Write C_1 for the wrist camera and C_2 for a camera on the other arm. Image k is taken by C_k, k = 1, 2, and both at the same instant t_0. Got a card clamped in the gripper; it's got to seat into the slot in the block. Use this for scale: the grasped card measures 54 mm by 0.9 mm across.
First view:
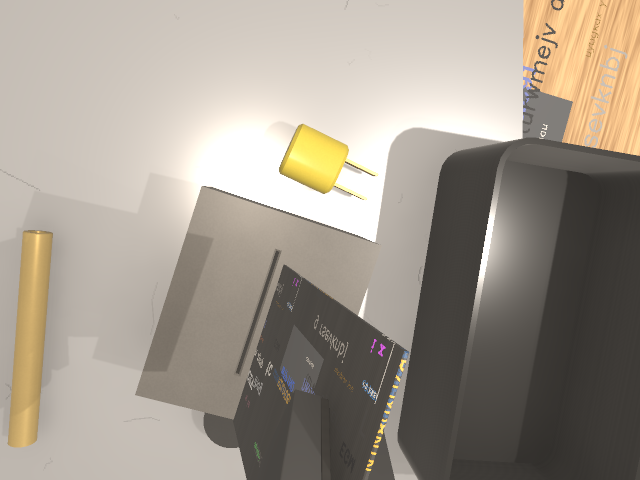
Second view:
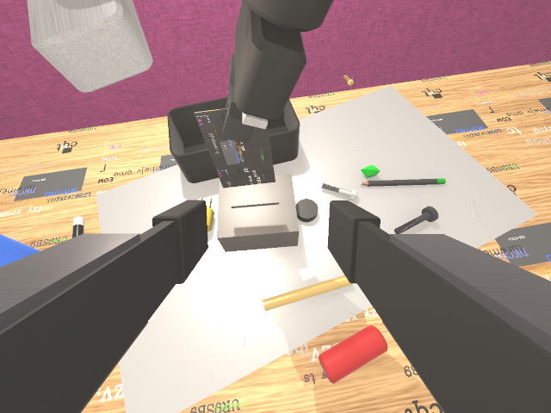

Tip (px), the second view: (249, 184)
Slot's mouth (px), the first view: (257, 313)

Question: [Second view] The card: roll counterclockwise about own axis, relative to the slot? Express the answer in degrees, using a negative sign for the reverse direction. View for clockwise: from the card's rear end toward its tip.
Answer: 0
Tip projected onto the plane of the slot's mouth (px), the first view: (258, 310)
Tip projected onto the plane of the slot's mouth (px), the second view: (254, 205)

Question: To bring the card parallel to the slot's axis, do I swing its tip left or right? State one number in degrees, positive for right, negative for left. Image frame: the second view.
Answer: -1

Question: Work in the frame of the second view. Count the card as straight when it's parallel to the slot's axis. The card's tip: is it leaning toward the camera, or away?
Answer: toward

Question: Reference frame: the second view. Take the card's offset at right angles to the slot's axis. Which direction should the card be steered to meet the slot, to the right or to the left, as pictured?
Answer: It should be steered to the right.

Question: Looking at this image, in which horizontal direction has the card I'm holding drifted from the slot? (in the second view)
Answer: To the left.
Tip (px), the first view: (259, 343)
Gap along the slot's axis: 42.1 mm
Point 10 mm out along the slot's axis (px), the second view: (254, 200)
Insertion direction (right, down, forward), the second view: [0.04, 0.50, 0.87]
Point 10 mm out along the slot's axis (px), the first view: (257, 319)
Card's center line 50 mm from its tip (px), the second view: (238, 145)
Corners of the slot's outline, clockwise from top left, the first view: (275, 252), (278, 253), (239, 372), (236, 371)
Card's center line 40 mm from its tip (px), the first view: (286, 394)
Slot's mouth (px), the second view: (255, 205)
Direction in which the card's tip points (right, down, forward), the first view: [-0.29, -0.10, 0.95]

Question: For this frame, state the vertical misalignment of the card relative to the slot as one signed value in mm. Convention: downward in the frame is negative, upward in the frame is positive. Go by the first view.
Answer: +1.2 mm

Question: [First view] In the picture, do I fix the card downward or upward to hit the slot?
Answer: Fix it downward in the picture.
